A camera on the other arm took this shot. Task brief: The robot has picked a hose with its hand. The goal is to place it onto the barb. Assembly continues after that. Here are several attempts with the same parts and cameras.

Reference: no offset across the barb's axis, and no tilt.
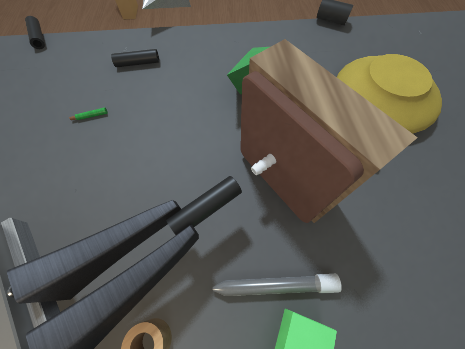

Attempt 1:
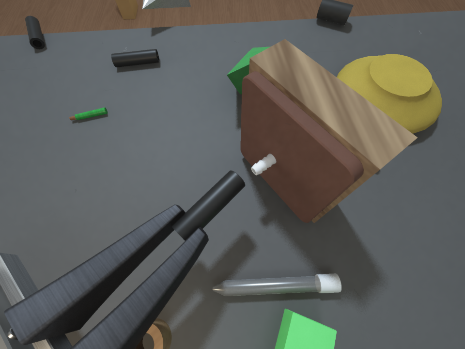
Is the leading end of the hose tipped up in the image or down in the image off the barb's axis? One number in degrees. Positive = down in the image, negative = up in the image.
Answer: -9
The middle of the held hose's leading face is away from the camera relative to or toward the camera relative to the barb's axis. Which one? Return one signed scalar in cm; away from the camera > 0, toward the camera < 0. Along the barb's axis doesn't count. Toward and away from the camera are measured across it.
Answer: -0.7
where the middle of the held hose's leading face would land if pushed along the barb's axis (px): (254, 166)

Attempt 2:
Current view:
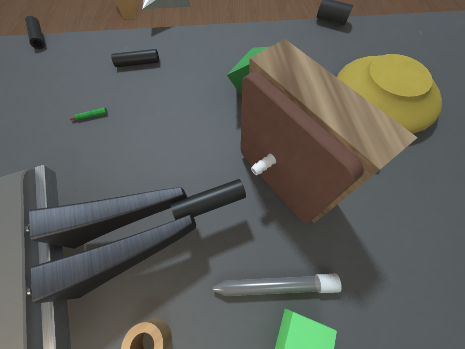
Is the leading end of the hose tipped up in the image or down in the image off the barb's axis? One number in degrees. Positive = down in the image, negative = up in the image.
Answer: 15
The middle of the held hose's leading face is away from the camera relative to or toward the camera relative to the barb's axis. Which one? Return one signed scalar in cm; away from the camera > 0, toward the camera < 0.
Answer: 0.6
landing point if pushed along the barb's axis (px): (255, 178)

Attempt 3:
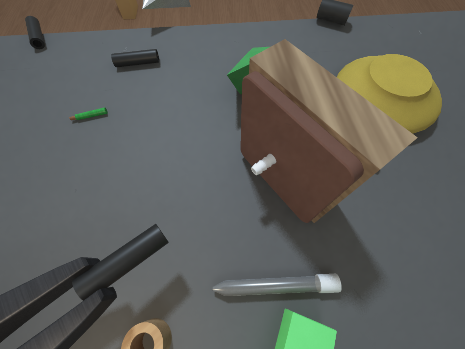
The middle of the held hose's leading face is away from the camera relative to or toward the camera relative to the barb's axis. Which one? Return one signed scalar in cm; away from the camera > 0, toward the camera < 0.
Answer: -0.1
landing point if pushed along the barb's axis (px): (253, 169)

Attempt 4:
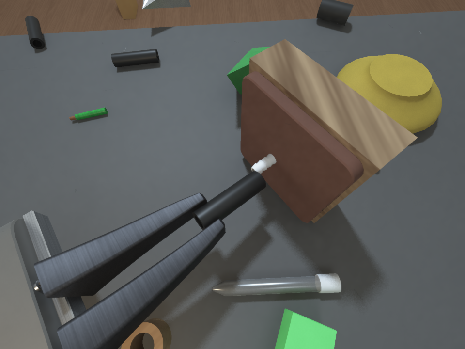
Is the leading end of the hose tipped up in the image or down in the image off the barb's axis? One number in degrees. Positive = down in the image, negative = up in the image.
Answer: 0
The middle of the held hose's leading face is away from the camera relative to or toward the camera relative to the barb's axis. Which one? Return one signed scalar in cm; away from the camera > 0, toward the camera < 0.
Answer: -0.2
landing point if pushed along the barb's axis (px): (260, 178)

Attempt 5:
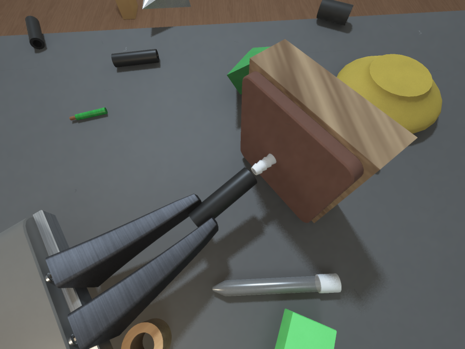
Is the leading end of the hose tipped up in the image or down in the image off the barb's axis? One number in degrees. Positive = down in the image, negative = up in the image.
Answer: -4
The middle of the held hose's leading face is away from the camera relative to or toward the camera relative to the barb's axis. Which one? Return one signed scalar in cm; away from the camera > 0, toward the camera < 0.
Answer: 0.2
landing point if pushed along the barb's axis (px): (254, 172)

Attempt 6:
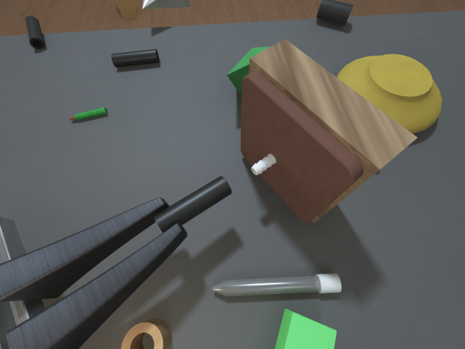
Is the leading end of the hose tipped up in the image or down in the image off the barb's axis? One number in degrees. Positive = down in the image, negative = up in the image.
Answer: 3
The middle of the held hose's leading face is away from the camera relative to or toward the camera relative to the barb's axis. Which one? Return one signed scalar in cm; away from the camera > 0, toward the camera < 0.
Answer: 0.1
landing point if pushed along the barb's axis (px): (250, 167)

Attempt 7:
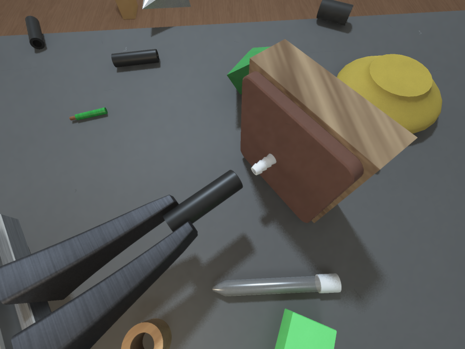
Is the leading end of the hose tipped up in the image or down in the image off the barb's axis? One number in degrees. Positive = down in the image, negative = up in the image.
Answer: 0
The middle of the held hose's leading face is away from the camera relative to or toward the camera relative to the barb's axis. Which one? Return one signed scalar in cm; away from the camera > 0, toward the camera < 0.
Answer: -0.8
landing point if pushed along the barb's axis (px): (255, 165)
